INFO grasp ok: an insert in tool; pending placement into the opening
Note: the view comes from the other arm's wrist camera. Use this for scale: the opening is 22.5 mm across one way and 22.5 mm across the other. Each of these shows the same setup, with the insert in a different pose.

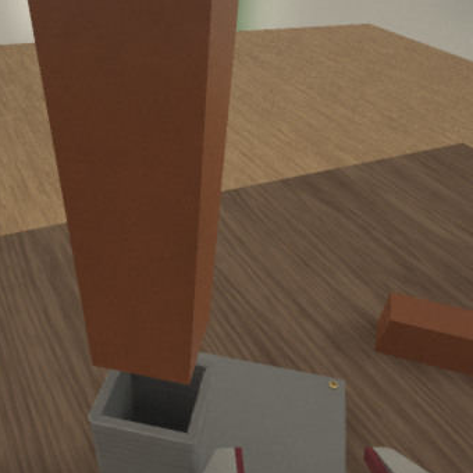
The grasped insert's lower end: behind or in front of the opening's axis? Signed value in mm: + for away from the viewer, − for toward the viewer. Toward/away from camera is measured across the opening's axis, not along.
0

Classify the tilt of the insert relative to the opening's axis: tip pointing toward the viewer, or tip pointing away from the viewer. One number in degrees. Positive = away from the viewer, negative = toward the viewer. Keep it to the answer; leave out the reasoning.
0

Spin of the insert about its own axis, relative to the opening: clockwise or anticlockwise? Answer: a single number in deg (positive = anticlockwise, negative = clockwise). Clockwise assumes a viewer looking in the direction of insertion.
0
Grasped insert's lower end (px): (154, 340)
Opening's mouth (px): (155, 388)
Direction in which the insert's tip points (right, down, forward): [-0.06, 0.69, 0.72]

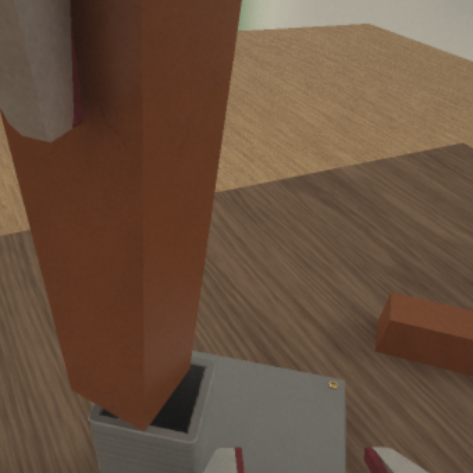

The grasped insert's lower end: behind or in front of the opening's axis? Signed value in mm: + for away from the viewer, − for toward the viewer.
+2

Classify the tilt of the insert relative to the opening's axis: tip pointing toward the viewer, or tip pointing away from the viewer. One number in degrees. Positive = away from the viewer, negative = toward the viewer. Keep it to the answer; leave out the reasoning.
+8

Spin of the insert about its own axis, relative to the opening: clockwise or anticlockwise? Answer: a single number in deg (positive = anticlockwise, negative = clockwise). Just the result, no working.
-17
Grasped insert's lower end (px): (132, 379)
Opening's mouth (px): (155, 388)
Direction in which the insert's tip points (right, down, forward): [-0.11, 0.59, 0.80]

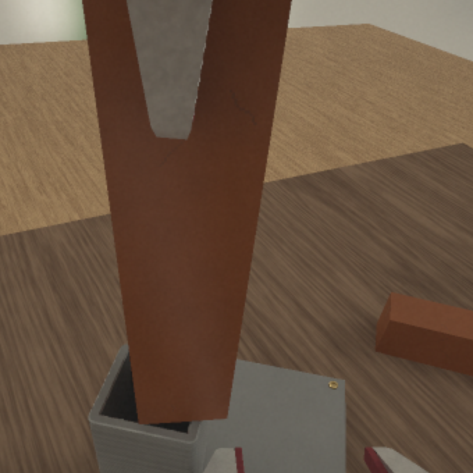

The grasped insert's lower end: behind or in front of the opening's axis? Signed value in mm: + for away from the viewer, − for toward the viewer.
0

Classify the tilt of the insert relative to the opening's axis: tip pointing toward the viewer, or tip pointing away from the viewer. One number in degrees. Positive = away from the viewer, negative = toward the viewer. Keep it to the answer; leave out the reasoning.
+4

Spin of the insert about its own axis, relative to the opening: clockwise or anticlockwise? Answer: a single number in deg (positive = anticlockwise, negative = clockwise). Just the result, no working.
+18
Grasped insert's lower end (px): (180, 385)
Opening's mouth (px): (155, 388)
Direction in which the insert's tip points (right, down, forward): [-0.04, 0.64, 0.76]

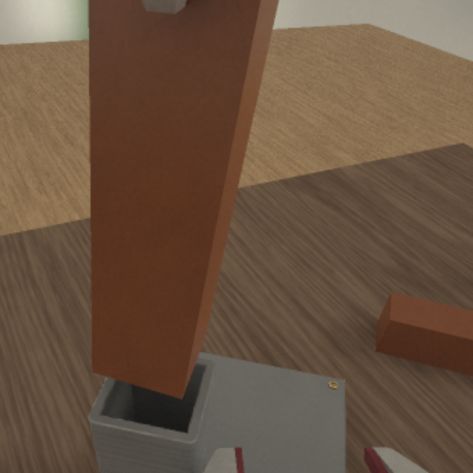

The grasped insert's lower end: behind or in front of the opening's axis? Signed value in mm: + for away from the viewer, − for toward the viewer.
+2

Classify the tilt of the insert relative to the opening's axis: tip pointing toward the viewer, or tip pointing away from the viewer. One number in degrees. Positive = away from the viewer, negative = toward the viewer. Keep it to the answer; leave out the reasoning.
-3

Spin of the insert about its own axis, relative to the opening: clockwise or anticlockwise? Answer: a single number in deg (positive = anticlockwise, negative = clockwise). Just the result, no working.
-2
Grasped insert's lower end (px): (152, 354)
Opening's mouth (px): (155, 388)
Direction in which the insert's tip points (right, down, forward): [-0.16, 0.72, 0.67]

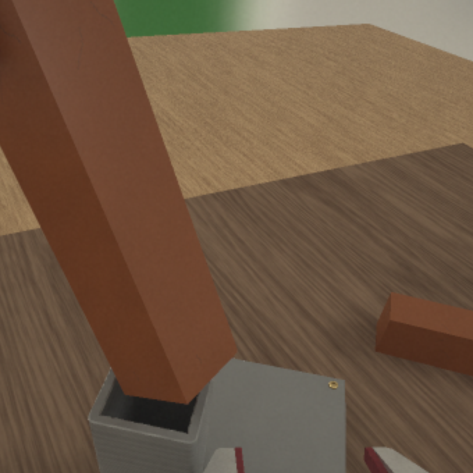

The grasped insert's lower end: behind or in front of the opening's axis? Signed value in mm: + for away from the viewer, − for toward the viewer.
0

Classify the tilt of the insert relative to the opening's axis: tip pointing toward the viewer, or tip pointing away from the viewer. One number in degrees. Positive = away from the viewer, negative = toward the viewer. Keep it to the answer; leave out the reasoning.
-22

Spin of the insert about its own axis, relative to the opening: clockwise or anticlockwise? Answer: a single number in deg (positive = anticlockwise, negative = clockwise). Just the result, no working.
-22
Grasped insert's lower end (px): (181, 373)
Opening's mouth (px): (155, 388)
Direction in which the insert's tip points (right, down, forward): [0.33, 0.85, 0.42]

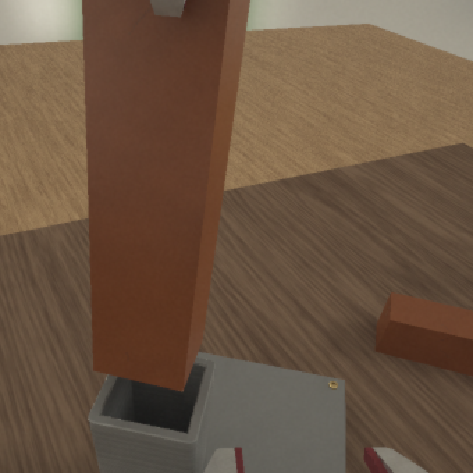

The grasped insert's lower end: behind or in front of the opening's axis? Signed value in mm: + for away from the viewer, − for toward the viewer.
+4

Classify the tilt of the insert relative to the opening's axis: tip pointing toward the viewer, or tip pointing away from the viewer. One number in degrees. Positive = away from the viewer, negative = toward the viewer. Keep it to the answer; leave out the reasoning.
-10

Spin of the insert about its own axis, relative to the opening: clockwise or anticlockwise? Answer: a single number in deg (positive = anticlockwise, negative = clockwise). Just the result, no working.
-1
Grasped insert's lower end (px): (151, 354)
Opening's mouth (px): (155, 388)
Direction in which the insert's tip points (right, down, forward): [-0.12, 0.81, 0.58]

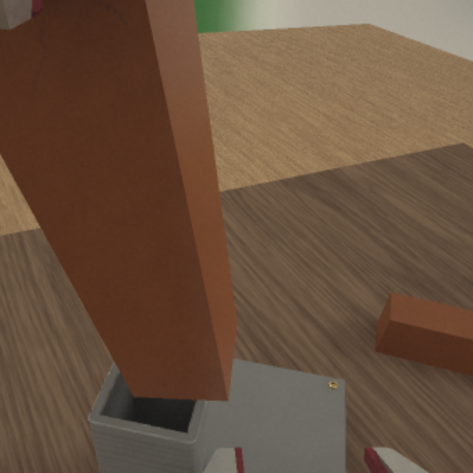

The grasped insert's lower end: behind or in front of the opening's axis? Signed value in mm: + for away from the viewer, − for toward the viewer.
-2

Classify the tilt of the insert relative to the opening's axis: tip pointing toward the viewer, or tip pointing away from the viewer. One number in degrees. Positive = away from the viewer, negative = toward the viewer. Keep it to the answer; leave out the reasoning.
+8

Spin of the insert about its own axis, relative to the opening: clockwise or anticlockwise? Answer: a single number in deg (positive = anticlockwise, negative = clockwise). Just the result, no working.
+4
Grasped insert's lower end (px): (187, 358)
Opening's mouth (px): (155, 388)
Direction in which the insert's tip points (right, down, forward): [0.14, 0.58, 0.80]

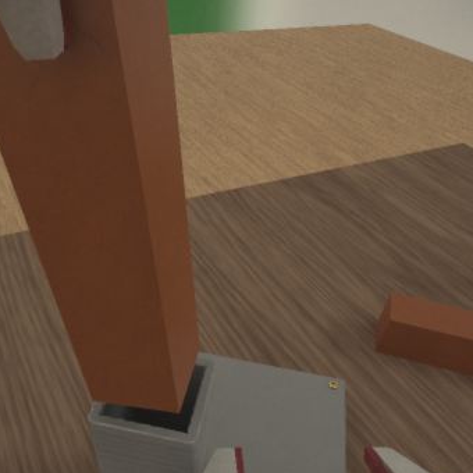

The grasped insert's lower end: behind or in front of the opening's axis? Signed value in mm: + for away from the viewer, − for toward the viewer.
+1

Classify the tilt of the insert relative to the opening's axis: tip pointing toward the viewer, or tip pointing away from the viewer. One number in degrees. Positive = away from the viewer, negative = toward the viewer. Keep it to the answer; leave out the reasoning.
-3

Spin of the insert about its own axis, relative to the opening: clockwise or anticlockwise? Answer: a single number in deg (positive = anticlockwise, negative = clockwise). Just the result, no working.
-1
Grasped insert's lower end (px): (148, 373)
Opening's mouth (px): (155, 388)
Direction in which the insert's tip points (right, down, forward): [0.06, 0.72, 0.70]
